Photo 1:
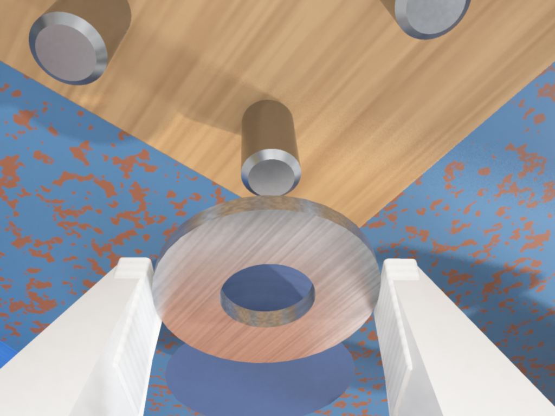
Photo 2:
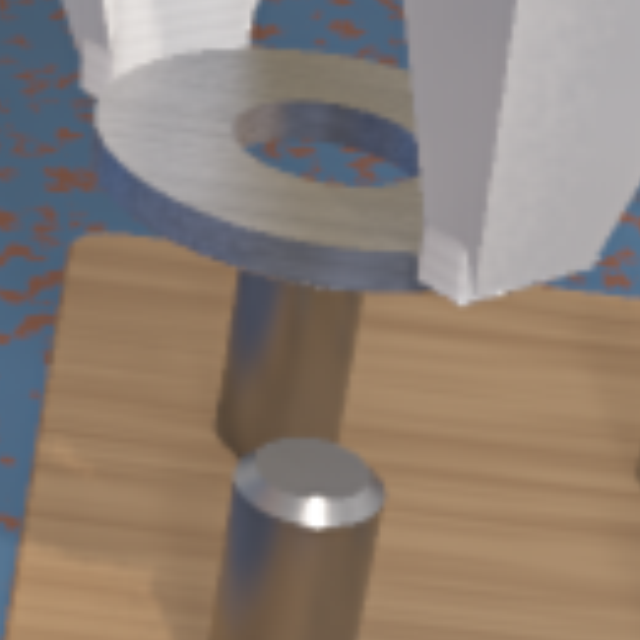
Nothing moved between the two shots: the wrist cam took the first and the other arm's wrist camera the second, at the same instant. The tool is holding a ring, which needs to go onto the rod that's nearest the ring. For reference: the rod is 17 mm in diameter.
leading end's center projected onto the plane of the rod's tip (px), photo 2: (277, 464)
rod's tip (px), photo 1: (271, 178)
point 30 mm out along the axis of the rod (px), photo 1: (276, 256)
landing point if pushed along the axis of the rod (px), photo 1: (262, 188)
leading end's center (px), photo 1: (267, 281)
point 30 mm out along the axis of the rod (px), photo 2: (354, 228)
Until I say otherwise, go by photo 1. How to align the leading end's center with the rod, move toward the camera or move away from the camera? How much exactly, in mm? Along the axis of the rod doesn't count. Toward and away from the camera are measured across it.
toward, 3.1 mm
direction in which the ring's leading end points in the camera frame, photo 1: [-0.05, -0.62, 0.78]
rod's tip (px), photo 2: (312, 468)
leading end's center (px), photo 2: (323, 182)
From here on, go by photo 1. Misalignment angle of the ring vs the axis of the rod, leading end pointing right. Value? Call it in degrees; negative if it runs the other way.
0
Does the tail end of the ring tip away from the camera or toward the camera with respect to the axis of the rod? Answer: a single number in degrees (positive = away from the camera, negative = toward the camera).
-1
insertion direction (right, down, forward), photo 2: [-0.13, 0.91, 0.40]
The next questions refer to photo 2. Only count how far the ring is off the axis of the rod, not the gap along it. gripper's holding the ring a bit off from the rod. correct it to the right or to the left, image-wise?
to the right
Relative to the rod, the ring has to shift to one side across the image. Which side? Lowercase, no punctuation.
right
